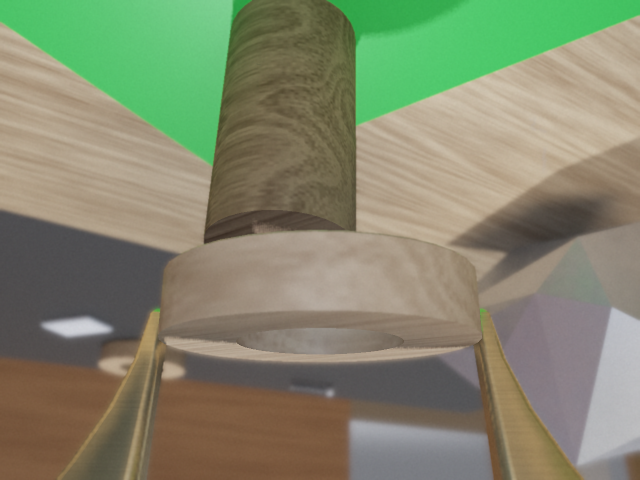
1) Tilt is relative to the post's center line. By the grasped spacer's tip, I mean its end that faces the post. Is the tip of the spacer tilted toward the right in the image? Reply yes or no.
no
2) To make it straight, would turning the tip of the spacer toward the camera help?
No
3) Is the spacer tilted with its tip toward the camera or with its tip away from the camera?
It's tilted 8° with its tip toward the camera.
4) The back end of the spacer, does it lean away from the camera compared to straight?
Yes
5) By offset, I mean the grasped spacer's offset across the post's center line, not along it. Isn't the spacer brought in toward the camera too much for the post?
Yes
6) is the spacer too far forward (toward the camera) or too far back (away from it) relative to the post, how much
too far forward, 1 mm
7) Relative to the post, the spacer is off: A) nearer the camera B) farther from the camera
A
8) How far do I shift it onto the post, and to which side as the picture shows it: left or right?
6 mm to the left
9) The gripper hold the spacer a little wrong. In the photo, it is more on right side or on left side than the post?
Right side
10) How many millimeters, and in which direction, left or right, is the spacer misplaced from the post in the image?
6 mm, right
